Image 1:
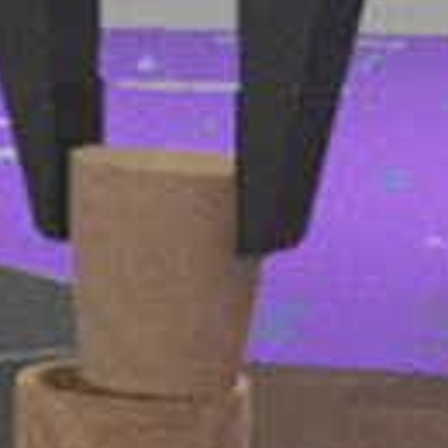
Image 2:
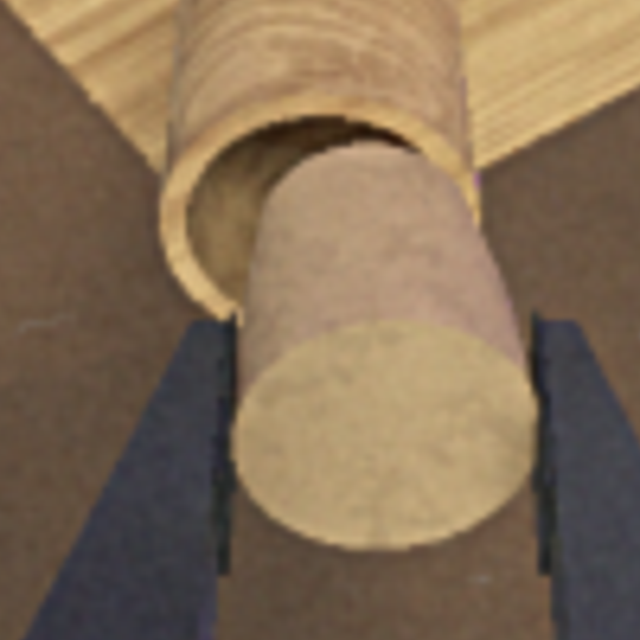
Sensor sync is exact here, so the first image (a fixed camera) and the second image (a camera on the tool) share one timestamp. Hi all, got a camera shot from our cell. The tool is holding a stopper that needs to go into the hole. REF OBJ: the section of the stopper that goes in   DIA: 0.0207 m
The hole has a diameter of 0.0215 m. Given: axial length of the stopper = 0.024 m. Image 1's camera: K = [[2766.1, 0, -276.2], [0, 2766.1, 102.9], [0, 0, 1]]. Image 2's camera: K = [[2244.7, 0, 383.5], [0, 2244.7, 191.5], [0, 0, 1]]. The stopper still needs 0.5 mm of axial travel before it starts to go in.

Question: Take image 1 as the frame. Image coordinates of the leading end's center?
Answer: (159, 379)
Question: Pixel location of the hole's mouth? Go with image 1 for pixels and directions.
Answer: (132, 379)
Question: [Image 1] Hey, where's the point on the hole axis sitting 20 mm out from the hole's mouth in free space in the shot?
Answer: (135, 199)
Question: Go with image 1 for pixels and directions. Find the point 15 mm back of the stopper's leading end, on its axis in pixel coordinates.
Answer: (167, 243)
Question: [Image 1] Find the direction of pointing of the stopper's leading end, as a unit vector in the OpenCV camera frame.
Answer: [-0.04, 0.99, 0.12]
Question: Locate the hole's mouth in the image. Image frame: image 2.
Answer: (320, 224)
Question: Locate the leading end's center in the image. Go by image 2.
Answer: (365, 231)
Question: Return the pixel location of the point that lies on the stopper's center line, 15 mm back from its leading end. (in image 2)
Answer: (378, 354)
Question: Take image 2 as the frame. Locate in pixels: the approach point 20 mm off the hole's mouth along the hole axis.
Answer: (322, 395)
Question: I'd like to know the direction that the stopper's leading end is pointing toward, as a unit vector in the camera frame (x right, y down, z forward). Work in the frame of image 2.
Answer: [-0.07, -0.60, 0.80]
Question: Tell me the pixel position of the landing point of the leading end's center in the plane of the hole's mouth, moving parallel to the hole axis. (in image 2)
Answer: (364, 226)
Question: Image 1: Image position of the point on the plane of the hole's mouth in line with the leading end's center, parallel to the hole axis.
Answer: (159, 383)
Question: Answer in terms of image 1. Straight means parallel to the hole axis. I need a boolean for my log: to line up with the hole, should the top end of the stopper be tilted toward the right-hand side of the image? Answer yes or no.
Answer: no
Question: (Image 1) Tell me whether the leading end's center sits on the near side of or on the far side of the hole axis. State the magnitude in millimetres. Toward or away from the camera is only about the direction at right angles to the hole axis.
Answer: 2.1 mm to the near side
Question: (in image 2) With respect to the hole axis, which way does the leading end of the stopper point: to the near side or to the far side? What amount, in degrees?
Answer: 1° to the far side
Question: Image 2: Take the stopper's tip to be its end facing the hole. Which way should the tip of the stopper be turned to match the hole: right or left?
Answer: Right
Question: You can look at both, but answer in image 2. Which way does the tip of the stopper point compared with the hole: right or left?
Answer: Left
